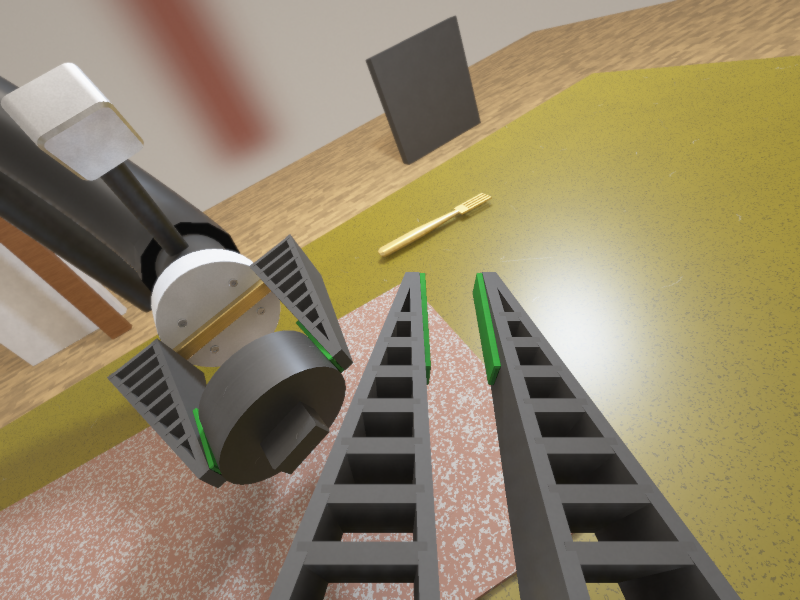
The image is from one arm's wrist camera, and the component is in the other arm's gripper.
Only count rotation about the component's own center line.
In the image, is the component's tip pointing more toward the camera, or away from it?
Toward
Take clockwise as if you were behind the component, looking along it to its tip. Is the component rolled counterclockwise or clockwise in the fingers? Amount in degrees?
Clockwise, 7°
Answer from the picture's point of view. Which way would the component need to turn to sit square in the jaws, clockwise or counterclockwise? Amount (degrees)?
Clockwise, 7°
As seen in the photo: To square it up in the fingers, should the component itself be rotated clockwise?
Yes
